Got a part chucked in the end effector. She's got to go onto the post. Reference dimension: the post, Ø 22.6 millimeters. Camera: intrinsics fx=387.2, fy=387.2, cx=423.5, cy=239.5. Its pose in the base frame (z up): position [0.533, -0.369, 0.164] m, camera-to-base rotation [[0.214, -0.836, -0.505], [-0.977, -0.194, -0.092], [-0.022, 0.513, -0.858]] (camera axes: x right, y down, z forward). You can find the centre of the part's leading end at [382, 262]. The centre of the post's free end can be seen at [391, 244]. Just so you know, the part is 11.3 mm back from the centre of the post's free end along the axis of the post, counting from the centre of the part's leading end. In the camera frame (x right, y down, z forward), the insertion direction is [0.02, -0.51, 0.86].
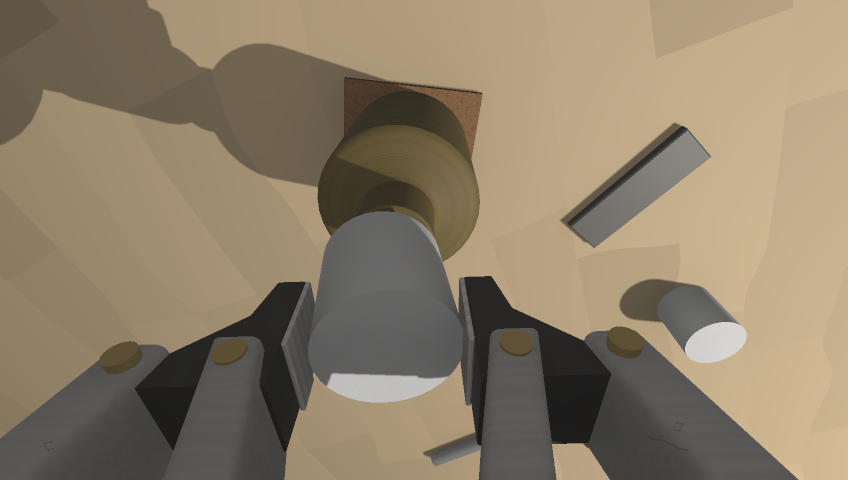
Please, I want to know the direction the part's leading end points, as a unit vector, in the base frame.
[-0.03, 0.15, -0.99]
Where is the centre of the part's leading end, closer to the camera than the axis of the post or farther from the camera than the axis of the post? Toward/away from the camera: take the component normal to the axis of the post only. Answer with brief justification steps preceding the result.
Leading end at [382, 262], post at [391, 244]
Gap along the axis ≈ 11.3 mm
Pushed straight on, it lands at [387, 238]
Its miss has a component of 5.9 px closer to the camera
Scale that way ≈ 3.24 px/mm
Offset = 5.9 / 3.24 = 1.8 mm
So: closer
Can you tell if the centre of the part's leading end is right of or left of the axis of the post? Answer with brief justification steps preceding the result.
Leading end at [382, 262], post at [391, 244]
Gap along the axis ≈ 11.3 mm
Pushed straight on, it lands at [387, 238]
Its miss has a component of 5.7 px left
Scale that way ≈ 3.83 px/mm
Offset = 5.7 / 3.83 = 1.5 mm
So: left
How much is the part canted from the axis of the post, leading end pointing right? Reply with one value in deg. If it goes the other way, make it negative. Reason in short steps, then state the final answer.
Leading end at [382, 262]
20 mm back along its center line: [386, 320]
If it were straight, that would be at [370, 321]
The difference has a component of 15.5 px right
At about 5.23 px/mm, that's 15.5 / 5.23 = 3.0 mm
Its rear end leans asin(3.0 / 20) = 9° that way, so its leading end points left
So: -9
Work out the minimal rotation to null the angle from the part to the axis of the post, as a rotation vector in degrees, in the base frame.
[-8, -2, 0]
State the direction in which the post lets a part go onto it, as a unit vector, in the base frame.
[0.00, 0.00, -1.00]
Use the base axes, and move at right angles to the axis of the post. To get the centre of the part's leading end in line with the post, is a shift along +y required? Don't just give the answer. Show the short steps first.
Move right ≈ 1.5 mm, along [0.01, -1.00, 0.00]
Move farther from the camera ≈ 1.8 mm, along [-1.00, -0.01, 0.00]
y: 1.5 × -1.0 + 1.8 × -0.01 = -1.5 mm
So: no
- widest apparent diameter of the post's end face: 82 px
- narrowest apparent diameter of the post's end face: 69 px
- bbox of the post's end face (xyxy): [351, 207, 432, 278]
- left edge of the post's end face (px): [351, 237]
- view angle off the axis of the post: 32°
